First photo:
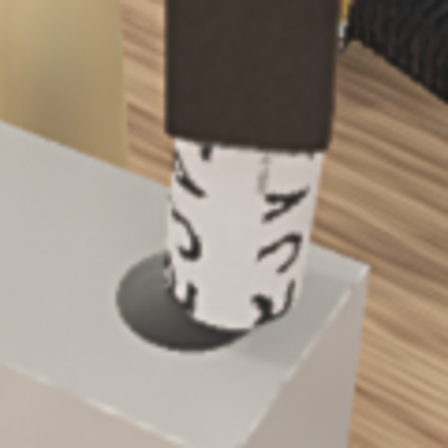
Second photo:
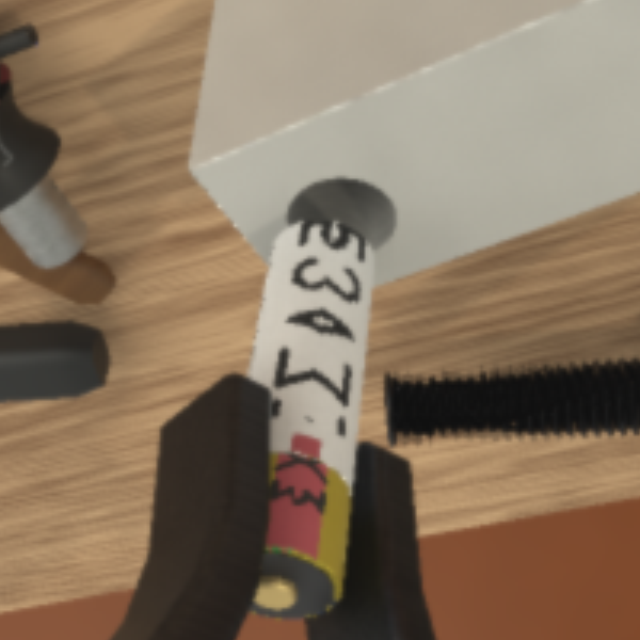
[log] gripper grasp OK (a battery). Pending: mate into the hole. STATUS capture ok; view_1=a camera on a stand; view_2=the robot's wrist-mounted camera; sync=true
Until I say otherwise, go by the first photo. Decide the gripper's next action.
Tilt the battery's back end 2° left and 4° away from the camera, pivoting on its tip. Move the battery 4.4 mm left. Then slide it straight in.
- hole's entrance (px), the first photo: (188, 299)
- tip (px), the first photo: (232, 277)
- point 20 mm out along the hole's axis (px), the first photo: (194, 156)
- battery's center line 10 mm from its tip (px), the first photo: (240, 212)
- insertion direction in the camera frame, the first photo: [0.02, 0.74, 0.67]
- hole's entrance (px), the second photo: (341, 219)
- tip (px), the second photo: (323, 256)
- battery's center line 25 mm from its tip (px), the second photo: (302, 399)
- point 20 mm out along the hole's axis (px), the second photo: (340, 329)
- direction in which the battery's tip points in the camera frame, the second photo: [0.13, -0.64, 0.76]
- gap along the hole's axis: 3.6 mm
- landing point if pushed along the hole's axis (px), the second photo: (323, 238)
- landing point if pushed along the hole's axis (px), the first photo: (231, 301)
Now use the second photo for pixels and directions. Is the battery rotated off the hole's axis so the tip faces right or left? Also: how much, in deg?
5° right
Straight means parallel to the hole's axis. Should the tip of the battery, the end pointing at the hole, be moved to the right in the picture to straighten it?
No
